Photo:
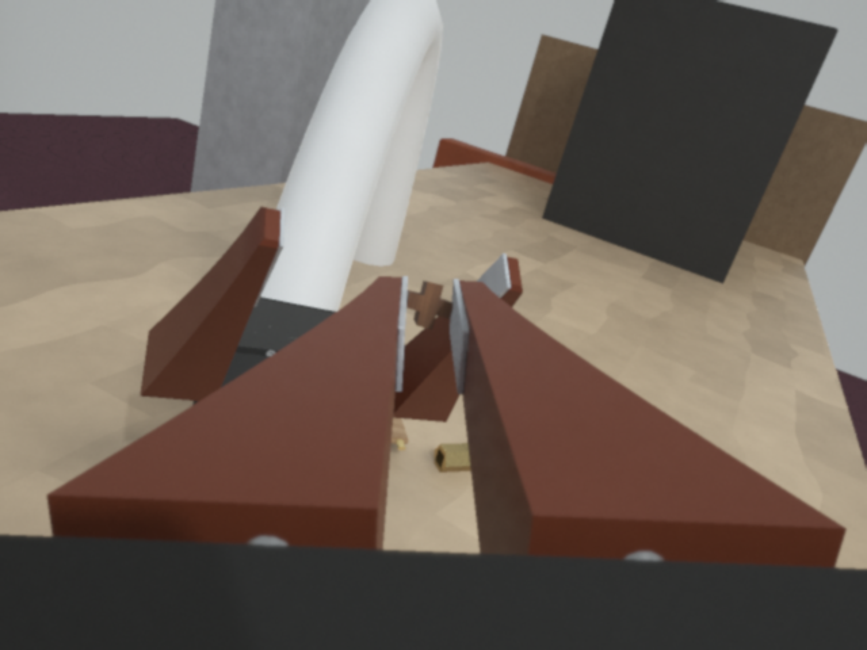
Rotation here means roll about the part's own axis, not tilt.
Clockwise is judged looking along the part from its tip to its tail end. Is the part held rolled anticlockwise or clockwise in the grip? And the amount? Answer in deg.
anticlockwise, 11°
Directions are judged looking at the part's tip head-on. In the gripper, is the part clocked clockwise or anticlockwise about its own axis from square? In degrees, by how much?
anticlockwise, 11°
